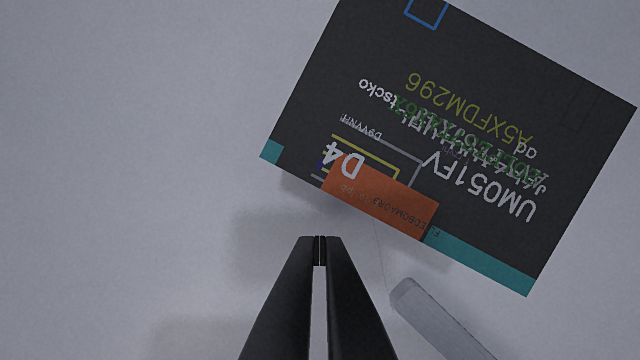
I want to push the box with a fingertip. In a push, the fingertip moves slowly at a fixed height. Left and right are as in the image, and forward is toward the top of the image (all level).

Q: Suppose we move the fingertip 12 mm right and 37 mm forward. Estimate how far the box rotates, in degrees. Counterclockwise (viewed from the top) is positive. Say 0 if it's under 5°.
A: -15
